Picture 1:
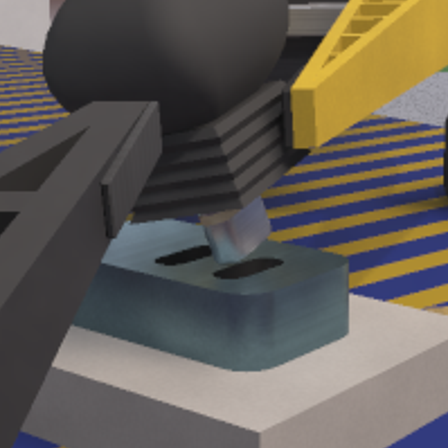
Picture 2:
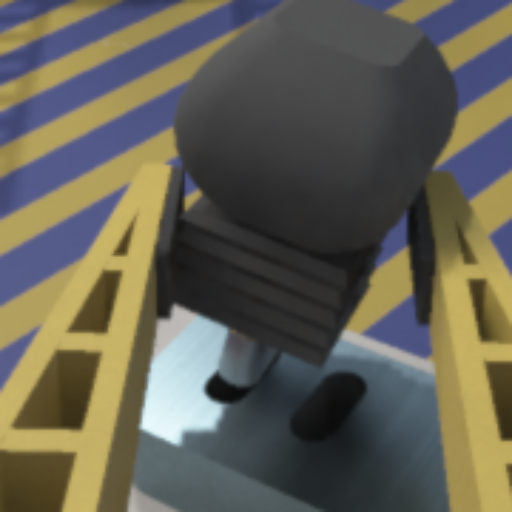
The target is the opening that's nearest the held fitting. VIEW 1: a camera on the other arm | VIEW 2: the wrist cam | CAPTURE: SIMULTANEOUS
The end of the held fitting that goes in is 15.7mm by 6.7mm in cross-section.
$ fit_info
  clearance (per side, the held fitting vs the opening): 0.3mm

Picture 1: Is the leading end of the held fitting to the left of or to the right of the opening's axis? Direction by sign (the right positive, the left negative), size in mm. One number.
-0.7
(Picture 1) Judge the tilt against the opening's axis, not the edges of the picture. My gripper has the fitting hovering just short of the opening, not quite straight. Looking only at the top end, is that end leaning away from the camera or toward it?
Toward the camera.
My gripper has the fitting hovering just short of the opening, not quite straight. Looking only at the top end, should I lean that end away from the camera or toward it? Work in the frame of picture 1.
Away from the camera.
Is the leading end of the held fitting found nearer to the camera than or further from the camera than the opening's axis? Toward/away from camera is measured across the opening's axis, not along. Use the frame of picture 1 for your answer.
Further
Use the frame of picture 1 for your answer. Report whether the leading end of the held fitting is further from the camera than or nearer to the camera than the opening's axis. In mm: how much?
Further, 1.7 mm
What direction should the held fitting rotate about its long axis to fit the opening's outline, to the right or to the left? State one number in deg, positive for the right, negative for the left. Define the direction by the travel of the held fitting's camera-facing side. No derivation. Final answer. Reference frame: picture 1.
-12
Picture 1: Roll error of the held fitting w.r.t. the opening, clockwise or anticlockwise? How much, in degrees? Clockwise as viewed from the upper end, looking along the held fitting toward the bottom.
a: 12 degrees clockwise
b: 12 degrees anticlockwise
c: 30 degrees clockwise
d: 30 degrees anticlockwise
b
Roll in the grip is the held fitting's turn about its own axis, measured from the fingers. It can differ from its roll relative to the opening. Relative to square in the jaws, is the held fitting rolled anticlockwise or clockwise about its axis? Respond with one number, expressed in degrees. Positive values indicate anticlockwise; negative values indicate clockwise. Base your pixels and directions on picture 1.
-18
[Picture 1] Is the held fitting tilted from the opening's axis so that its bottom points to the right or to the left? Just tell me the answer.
Right
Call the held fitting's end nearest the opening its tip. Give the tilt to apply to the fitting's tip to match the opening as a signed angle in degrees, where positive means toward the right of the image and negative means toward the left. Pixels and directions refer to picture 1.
-18°
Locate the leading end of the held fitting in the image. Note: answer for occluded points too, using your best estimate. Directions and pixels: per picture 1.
[244, 246]
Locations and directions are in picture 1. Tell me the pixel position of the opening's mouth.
[248, 268]
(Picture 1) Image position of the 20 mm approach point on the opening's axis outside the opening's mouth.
[247, 164]
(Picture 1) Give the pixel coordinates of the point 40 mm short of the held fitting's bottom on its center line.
[174, 49]
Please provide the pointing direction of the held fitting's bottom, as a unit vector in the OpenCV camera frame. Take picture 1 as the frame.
[0.28, 0.92, 0.26]
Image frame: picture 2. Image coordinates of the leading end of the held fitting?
[248, 358]
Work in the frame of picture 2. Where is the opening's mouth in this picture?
[243, 369]
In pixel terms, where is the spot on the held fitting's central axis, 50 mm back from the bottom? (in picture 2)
[337, 68]
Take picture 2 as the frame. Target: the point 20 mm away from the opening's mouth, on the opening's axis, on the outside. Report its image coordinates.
[237, 268]
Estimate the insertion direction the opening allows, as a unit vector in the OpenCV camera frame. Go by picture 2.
[0.03, 0.87, 0.48]
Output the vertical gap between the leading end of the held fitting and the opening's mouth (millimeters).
3.7 mm
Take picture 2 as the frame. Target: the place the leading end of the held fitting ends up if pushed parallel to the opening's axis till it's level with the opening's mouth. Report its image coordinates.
[249, 376]
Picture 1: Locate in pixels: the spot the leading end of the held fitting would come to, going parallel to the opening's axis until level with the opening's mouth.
[245, 265]
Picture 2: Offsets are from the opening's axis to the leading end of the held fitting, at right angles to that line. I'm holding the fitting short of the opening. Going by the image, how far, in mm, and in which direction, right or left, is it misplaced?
0.9 mm, right
